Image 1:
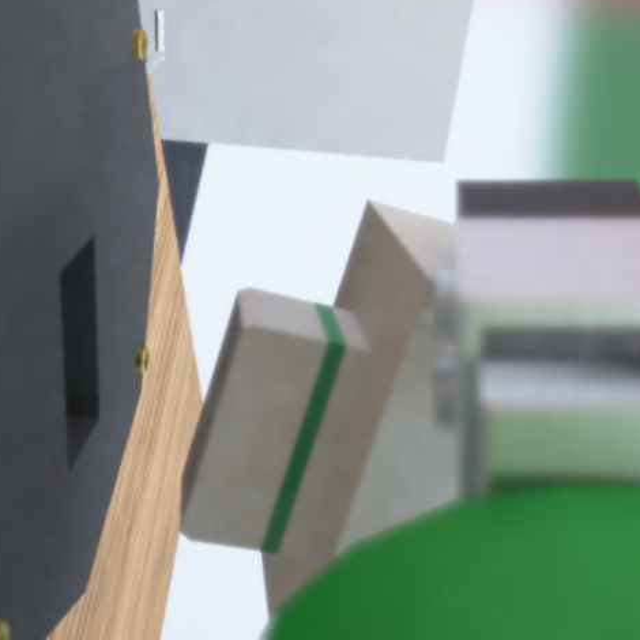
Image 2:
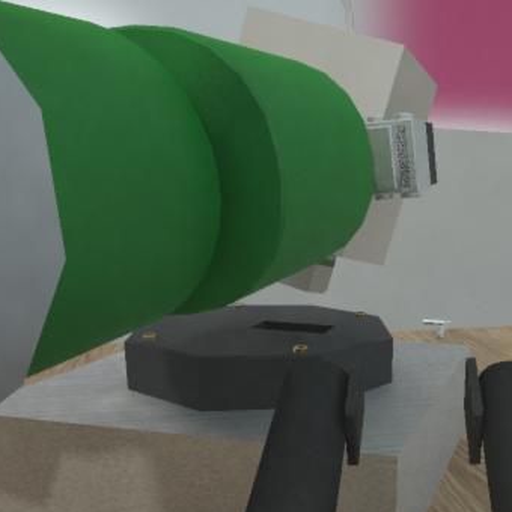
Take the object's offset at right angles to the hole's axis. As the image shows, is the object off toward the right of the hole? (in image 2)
No
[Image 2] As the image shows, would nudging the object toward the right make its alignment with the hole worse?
No
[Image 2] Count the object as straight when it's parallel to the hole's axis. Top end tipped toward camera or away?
away
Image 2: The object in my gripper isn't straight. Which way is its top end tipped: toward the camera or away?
Away from the camera.
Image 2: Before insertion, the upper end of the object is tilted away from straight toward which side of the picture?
Right
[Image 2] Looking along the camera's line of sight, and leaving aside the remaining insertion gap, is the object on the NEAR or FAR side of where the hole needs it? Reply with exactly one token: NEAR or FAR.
NEAR
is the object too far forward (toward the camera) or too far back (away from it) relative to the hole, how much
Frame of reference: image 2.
too far forward, 11 mm
